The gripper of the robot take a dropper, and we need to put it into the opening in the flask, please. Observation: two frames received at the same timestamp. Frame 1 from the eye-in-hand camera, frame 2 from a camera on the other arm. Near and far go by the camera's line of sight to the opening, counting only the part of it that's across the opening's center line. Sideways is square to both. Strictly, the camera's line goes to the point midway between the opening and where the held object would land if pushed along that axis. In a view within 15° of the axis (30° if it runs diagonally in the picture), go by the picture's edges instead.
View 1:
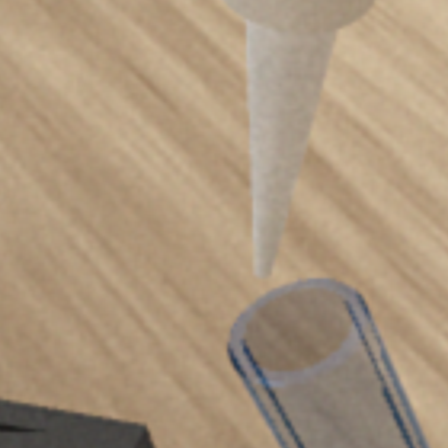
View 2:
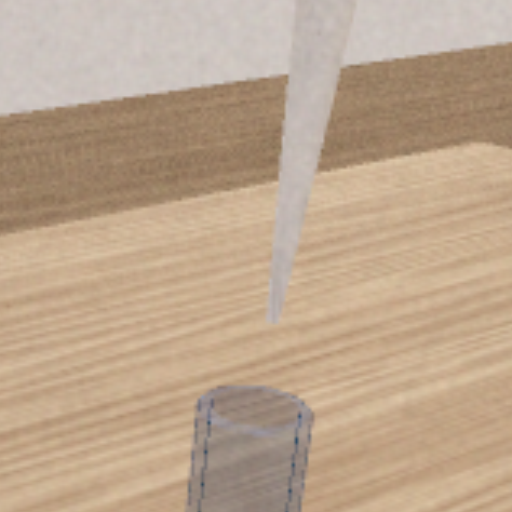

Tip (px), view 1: (263, 272)
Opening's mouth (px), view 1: (298, 328)
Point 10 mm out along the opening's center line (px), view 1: (265, 264)
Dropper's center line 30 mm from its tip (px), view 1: (289, 52)
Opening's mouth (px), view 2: (255, 407)
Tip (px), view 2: (272, 322)
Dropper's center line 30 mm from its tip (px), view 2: (320, 32)
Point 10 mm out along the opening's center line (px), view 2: (266, 319)
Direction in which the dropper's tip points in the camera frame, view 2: [-0.17, 0.98, 0.07]
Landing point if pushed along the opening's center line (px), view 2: (262, 408)
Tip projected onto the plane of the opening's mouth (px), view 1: (295, 334)

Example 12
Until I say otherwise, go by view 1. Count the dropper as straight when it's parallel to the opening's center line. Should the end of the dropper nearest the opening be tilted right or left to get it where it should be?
right

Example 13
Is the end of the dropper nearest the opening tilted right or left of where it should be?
left
